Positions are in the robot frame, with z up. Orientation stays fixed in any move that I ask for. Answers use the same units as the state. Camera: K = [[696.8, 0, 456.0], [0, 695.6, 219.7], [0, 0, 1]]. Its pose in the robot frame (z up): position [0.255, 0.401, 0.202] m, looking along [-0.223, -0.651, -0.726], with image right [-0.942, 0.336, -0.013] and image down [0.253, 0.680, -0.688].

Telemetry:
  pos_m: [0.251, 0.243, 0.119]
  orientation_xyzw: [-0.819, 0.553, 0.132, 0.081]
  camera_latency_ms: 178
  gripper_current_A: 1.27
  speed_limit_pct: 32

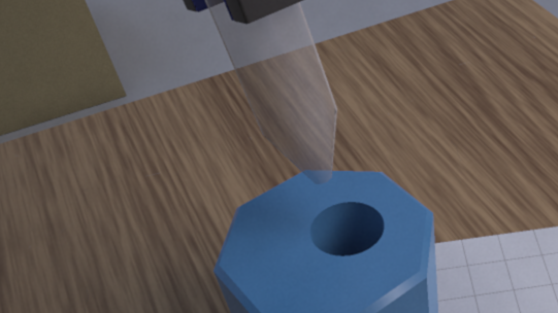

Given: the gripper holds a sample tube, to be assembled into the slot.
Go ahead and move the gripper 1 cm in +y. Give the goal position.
[0.251, 0.253, 0.119]

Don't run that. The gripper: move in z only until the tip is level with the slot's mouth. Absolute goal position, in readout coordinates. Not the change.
[0.251, 0.243, 0.102]
